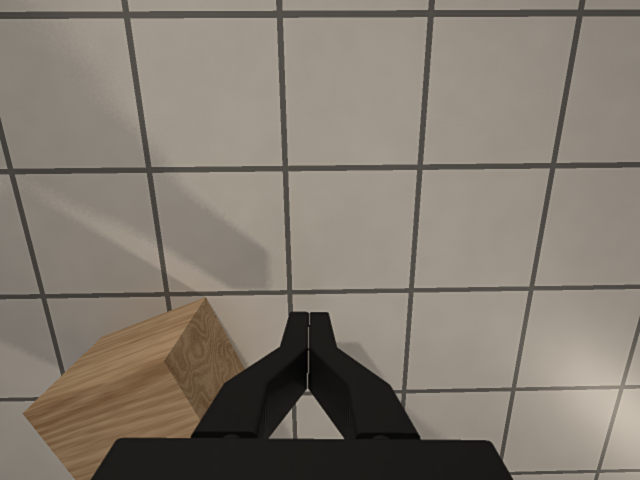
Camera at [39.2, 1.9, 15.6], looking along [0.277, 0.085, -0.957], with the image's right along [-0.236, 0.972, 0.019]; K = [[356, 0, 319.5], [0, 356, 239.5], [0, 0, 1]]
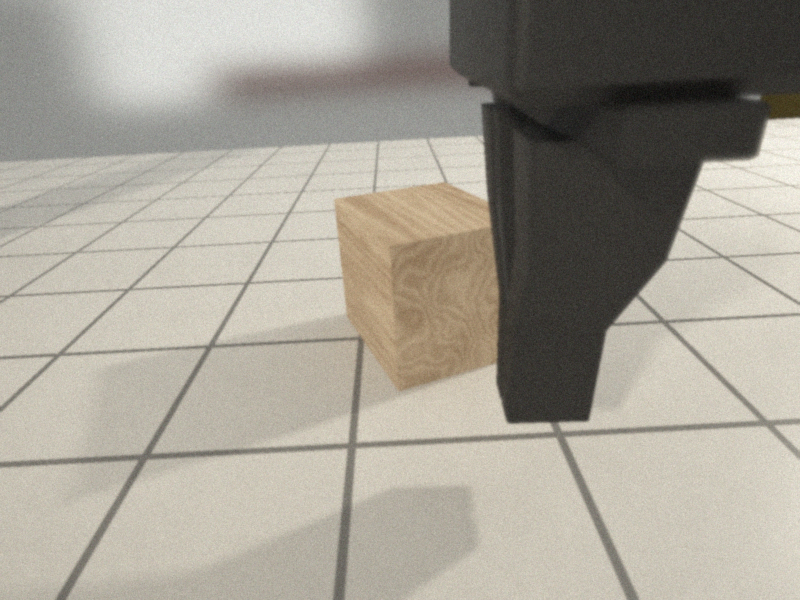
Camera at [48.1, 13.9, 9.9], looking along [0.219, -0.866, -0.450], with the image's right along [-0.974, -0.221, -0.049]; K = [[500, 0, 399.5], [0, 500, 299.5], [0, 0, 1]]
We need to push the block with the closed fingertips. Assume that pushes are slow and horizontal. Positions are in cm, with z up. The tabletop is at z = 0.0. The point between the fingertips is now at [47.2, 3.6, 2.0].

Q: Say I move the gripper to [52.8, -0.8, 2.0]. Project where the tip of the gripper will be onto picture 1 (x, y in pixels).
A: [190, 415]

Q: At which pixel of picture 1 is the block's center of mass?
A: [154, 389]

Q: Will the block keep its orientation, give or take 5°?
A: No

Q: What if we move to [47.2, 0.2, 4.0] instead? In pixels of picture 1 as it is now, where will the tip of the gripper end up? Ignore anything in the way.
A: [219, 342]

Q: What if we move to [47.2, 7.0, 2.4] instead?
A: [385, 352]

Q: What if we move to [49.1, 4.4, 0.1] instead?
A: [316, 346]

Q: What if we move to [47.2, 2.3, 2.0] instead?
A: [278, 325]

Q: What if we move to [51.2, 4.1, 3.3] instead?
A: [298, 429]

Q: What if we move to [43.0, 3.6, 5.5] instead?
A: [339, 272]
